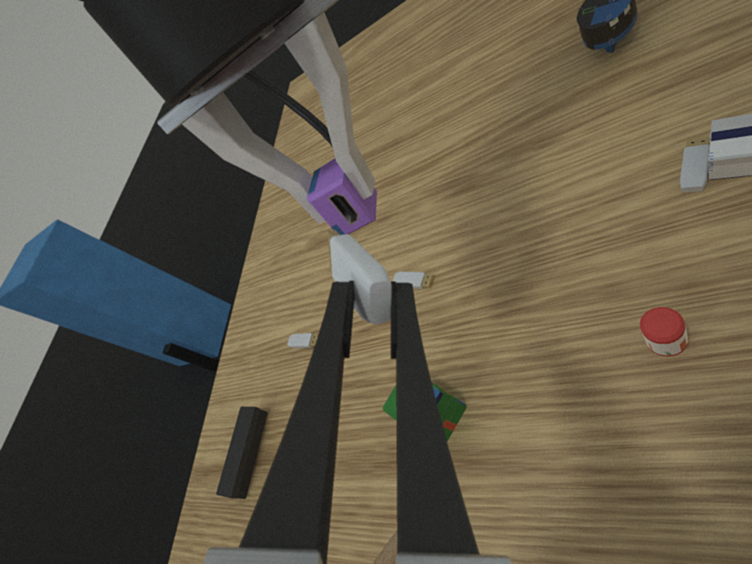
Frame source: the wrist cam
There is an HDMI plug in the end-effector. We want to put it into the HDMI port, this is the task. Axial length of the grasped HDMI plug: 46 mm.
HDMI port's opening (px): (345, 208)
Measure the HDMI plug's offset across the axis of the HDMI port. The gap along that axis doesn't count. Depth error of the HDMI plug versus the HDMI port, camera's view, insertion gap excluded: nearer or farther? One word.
nearer
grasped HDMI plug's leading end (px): (334, 248)
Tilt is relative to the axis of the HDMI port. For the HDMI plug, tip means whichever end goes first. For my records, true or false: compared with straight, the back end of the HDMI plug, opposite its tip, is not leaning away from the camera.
True
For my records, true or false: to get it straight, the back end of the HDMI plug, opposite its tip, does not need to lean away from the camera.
False
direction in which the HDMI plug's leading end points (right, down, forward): [-0.35, -0.39, 0.85]
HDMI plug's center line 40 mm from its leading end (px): (373, 293)
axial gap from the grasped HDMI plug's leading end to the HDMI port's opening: 29.6 mm
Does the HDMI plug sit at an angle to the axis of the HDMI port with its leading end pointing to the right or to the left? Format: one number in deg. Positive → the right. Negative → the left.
-18
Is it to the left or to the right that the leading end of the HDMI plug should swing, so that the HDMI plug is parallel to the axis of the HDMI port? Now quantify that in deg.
right, 18°
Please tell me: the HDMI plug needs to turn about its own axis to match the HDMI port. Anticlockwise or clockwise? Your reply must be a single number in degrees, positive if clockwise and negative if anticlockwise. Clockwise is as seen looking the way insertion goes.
-35
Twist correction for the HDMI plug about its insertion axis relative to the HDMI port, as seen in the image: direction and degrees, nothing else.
counterclockwise 35°
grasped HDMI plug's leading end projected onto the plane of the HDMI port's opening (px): (341, 203)
